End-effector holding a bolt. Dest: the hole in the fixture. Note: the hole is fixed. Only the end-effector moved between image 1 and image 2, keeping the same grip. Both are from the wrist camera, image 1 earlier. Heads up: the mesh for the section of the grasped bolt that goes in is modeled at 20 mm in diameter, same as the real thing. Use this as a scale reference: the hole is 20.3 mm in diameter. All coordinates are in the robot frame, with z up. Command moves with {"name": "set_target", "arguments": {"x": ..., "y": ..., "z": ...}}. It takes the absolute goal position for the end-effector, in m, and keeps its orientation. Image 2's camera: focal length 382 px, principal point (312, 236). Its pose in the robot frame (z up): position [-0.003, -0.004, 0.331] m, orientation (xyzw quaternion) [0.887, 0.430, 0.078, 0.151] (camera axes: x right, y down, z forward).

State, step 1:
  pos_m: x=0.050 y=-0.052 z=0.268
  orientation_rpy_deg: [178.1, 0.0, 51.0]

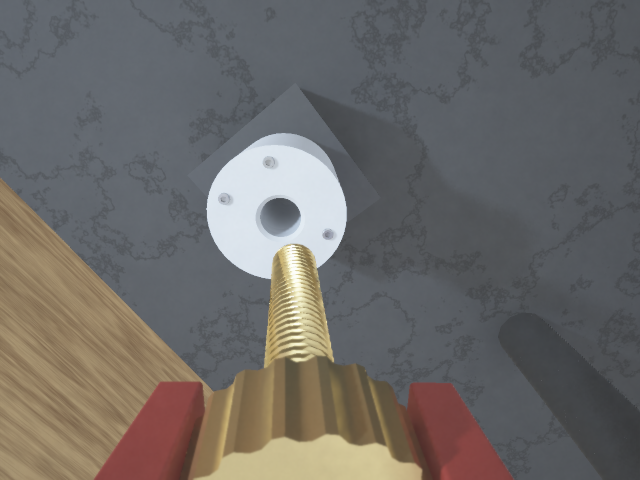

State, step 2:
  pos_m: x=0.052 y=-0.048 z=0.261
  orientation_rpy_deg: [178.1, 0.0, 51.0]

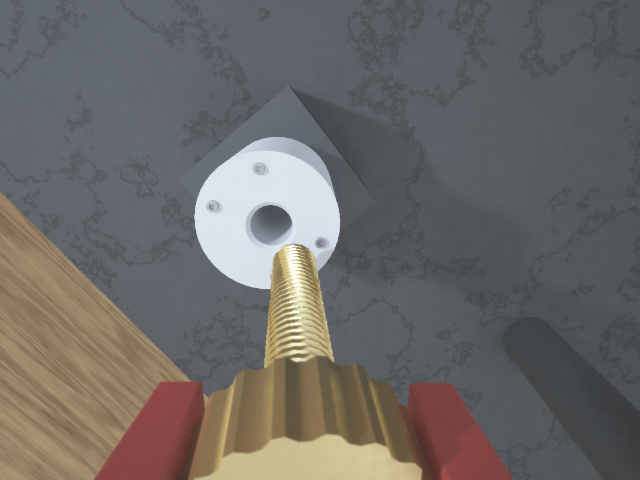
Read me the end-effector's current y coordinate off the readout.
-0.048

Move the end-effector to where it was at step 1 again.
{"name": "set_target", "arguments": {"x": 0.050, "y": -0.052, "z": 0.268}}

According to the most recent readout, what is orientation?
[178.1, 0.0, 51.0]
